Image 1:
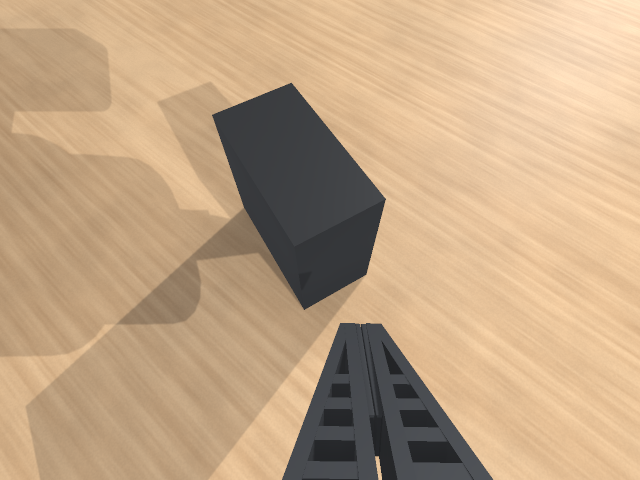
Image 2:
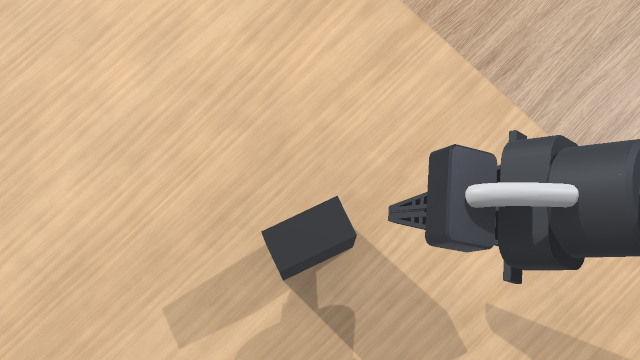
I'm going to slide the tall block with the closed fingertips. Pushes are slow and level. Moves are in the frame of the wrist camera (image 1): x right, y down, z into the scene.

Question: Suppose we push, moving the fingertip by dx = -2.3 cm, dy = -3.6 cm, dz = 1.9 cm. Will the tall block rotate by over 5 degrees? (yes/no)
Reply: yes

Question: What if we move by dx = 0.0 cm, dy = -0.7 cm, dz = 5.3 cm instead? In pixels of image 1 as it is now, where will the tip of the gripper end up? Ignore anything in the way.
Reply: (346, 290)

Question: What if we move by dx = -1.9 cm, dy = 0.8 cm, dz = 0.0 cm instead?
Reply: (292, 367)
